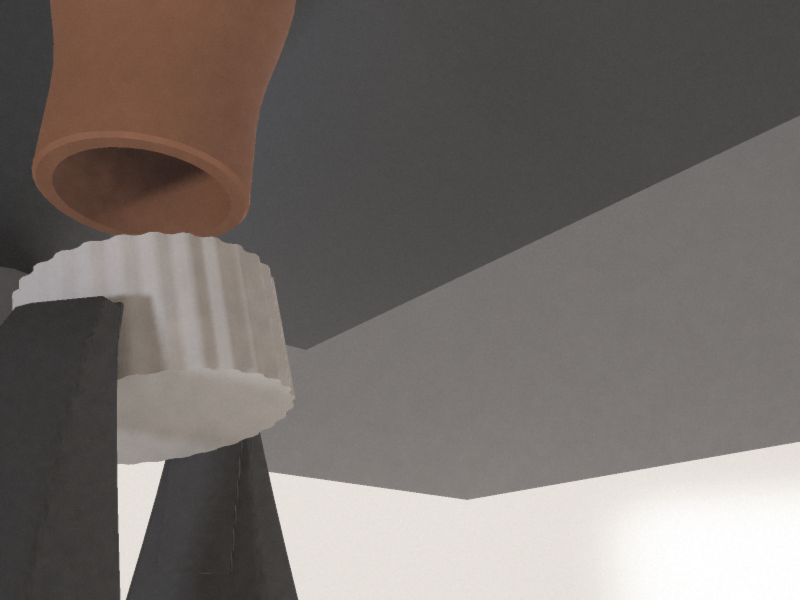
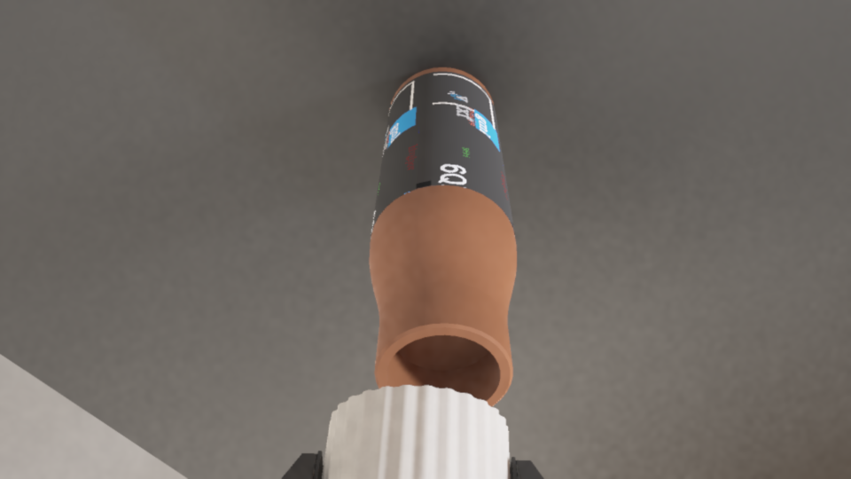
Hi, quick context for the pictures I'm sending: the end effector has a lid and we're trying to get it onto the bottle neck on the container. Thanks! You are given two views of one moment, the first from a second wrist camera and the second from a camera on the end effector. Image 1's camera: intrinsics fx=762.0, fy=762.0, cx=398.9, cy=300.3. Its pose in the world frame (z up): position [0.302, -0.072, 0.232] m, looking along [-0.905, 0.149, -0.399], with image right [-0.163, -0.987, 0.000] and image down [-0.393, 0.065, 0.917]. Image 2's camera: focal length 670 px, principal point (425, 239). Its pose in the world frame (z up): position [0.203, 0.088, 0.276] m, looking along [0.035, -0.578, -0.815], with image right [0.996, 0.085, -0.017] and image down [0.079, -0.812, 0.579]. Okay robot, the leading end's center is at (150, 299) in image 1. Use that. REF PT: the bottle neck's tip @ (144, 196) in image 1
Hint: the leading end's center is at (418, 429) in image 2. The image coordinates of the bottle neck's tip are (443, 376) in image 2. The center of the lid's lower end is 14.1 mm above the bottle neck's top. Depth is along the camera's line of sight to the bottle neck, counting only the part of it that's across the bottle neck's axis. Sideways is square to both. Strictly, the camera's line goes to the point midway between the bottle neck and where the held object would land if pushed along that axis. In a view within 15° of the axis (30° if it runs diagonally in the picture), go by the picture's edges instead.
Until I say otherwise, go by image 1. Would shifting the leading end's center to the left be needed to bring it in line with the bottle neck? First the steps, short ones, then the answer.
Leading end at (150, 299), bottle neck at (144, 196)
Gap along the axis ≈ 14.1 mm
Pushed straight on, it lands at (162, 213)
Its miss has a component of 20.5 px to the right
Scale that way ≈ 7.14 px/mm
Offset = 20.5 / 7.14 = 2.9 mm
Final answer: yes
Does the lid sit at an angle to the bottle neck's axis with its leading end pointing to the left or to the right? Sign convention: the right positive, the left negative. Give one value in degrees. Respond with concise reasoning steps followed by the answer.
Leading end at (150, 299)
10 mm back along its center line: (156, 363)
If it were straight, that would be at (140, 365)
The difference has a component of 15.3 px to the right
At about 7.6 px/mm, that's 15.3 / 7.6 = 2.0 mm
Its rear end leans asin(2.0 / 10) = 12° that way, so its leading end points to the left
Final answer: -12
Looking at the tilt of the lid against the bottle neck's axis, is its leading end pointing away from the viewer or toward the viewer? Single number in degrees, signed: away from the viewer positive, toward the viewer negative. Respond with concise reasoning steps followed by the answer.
If it were straight, the lid would be seen about 68° from end-on
It's seen about 62° from end-on
Its rear end leans 68 - 62 = 6° toward the viewer, so its leading end points away from the viewer
Final answer: +6
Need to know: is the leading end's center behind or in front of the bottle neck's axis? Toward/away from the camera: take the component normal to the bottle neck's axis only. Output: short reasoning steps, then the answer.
Image 1: leading end at (150, 299), bottle neck at (144, 196)
Image 2: leading end at (418, 429), bottle neck at (443, 376)
Let g be the gap along the axis, d the offset away from image 1's camera, and s the offset to the right in image 1
s ≈ 2.9 mm
In image 1 it looks 14.3 mm out along the axis: 0.87 g + 0.49 d - 0.01 s = 14.3
In image 2 it looks 10.3 mm out along the axis: 0.73 g - 0.4 d + 0.55 s = 10.3
Solving: g = 14.2 mm, d = 4.1 mm
Final answer: behind
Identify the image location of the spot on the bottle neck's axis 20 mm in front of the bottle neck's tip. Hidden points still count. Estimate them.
(124, 325)
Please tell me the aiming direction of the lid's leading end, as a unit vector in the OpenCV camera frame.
[-0.23, -0.88, 0.42]
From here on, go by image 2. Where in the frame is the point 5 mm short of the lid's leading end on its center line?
(417, 453)
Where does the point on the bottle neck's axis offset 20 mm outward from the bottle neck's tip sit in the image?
(444, 454)
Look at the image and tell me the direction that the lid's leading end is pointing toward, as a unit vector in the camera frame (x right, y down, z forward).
[0.04, -0.75, 0.66]
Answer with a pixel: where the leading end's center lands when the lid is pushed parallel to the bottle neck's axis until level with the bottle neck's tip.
(420, 376)
